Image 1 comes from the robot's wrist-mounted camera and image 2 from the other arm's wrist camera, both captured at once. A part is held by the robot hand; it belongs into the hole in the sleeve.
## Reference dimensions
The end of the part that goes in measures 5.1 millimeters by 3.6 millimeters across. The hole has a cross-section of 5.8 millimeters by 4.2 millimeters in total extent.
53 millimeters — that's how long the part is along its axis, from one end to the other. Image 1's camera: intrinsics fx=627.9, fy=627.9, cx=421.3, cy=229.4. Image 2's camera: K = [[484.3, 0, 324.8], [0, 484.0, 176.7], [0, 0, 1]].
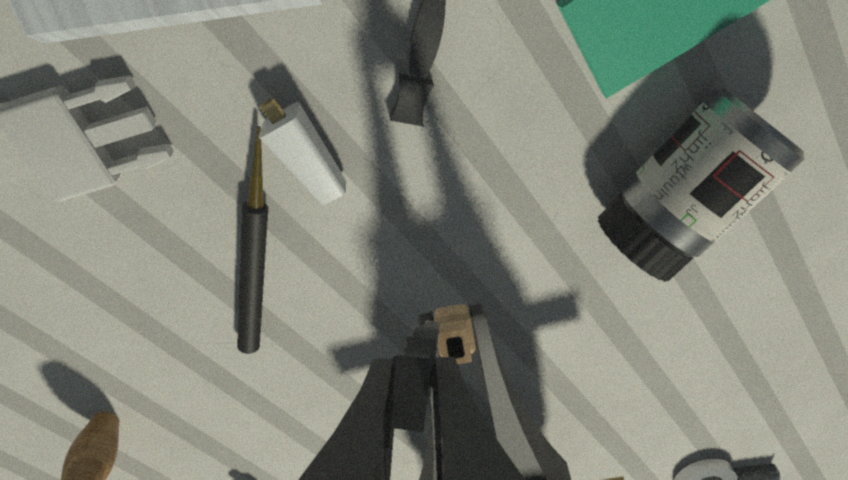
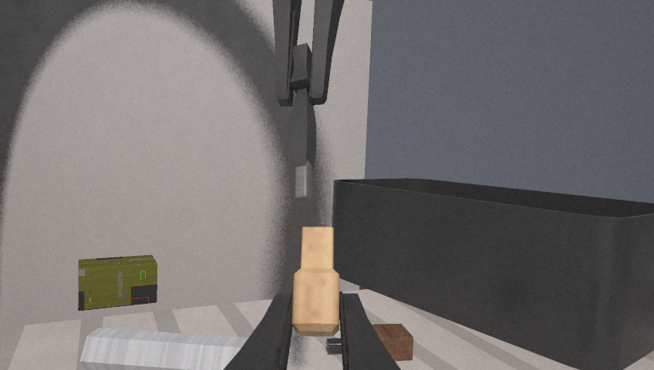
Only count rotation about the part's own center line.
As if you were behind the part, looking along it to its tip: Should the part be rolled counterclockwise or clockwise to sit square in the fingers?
counterclockwise

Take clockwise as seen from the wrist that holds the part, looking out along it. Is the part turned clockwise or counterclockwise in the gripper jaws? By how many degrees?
clockwise, 8 deg

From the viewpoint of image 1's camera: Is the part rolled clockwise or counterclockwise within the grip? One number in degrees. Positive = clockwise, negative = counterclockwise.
8

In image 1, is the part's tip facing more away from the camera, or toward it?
away
